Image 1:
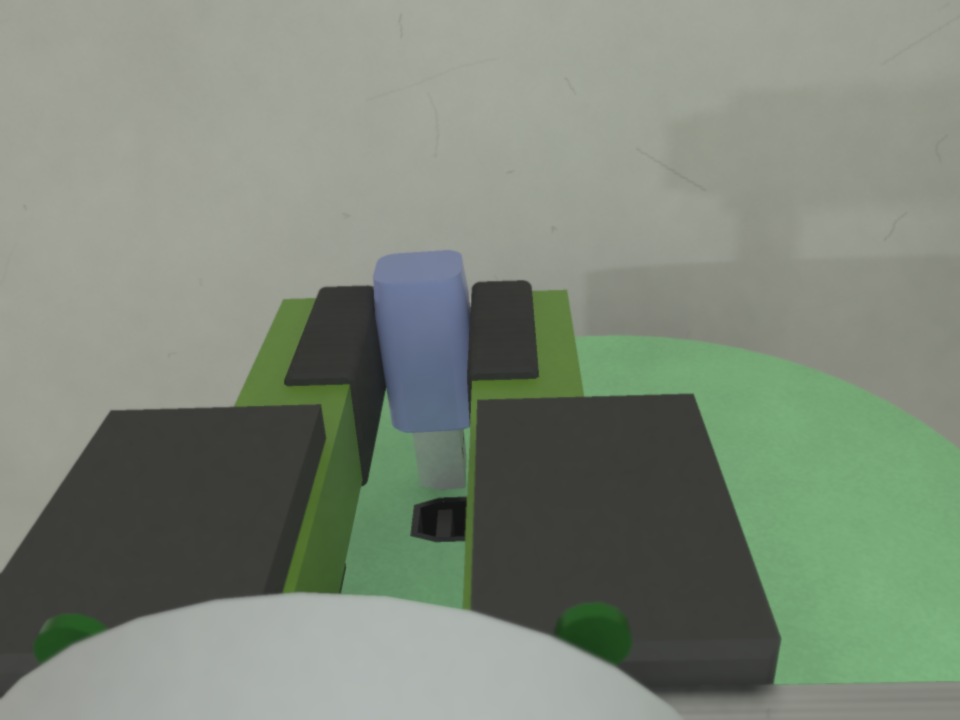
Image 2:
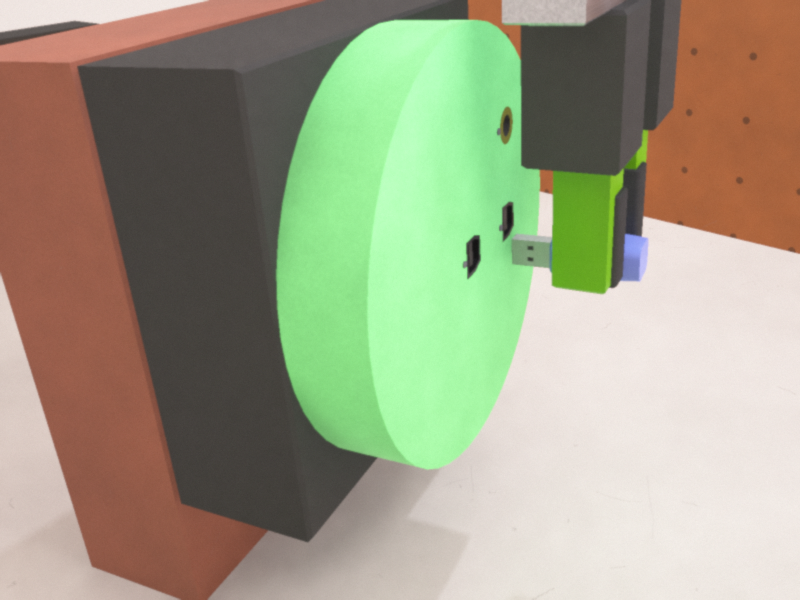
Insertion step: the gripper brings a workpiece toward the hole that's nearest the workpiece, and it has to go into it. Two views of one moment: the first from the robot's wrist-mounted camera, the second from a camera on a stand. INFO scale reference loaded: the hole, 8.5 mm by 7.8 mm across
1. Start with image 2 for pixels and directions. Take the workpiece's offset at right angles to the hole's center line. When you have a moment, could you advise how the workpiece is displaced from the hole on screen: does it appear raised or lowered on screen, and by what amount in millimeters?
Lowered, 7.7 mm
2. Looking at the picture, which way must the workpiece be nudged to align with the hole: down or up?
Up
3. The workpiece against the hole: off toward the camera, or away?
away
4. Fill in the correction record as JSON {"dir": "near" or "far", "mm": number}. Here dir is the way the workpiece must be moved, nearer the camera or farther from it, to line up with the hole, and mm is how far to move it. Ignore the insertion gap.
{"dir": "near", "mm": 3.6}
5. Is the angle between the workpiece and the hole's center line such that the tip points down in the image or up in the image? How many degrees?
down, 1°
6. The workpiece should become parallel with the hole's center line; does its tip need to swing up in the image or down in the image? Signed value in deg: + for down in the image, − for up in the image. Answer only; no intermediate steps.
-1
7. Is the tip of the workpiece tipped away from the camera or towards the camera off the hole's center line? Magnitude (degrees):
towards, 1°
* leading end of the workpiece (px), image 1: (443, 474)
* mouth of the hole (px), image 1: (443, 519)
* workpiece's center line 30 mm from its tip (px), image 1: (423, 310)
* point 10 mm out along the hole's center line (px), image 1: (438, 467)
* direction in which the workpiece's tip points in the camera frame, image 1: [0.08, 0.86, 0.51]
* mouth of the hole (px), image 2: (507, 219)
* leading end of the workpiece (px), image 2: (515, 247)
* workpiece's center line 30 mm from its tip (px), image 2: (618, 257)
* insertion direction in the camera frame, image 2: [-0.89, -0.14, 0.43]
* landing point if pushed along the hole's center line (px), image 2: (508, 246)
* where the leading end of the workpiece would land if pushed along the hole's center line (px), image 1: (444, 484)
